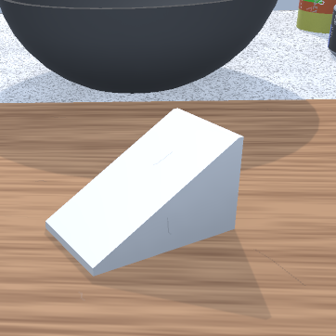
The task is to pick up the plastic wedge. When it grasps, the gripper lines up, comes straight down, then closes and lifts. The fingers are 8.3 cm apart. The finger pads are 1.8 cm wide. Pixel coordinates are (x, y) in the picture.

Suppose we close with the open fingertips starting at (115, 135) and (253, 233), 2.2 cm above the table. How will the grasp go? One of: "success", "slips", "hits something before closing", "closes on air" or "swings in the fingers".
success
